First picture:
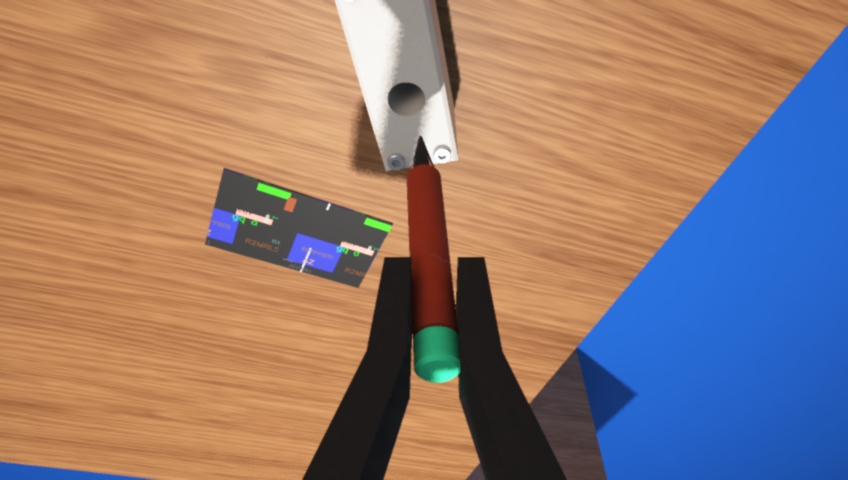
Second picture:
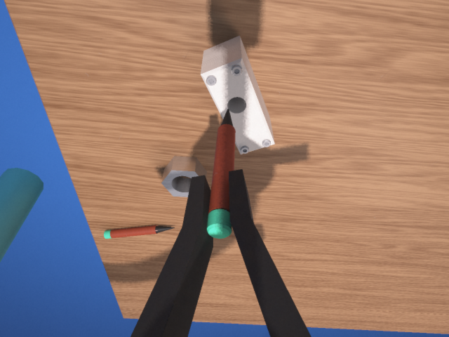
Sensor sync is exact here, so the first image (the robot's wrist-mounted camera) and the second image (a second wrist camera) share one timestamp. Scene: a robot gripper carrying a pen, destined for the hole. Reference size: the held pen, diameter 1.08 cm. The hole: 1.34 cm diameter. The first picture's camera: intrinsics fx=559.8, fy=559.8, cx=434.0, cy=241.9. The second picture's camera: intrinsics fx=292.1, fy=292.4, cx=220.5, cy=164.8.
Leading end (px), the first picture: (420, 136)
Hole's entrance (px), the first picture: (406, 99)
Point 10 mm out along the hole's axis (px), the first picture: (405, 114)
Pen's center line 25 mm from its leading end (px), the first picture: (423, 181)
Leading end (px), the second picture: (228, 109)
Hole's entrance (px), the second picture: (236, 105)
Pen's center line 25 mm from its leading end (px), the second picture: (226, 132)
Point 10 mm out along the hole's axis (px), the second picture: (237, 113)
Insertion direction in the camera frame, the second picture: [0.01, -0.69, 0.72]
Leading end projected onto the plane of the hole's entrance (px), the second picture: (228, 98)
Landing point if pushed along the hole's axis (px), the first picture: (420, 116)
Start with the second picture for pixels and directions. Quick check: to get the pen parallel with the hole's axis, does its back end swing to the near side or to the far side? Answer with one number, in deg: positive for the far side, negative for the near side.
0
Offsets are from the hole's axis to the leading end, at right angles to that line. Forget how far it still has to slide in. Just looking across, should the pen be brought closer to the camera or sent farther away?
farther away
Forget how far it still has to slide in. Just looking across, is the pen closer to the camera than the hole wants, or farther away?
closer
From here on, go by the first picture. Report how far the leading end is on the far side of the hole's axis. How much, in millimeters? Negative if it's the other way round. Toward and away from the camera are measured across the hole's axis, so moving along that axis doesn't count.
6
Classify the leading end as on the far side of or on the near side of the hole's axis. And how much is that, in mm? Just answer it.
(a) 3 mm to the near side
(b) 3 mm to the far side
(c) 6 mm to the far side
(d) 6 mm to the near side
c
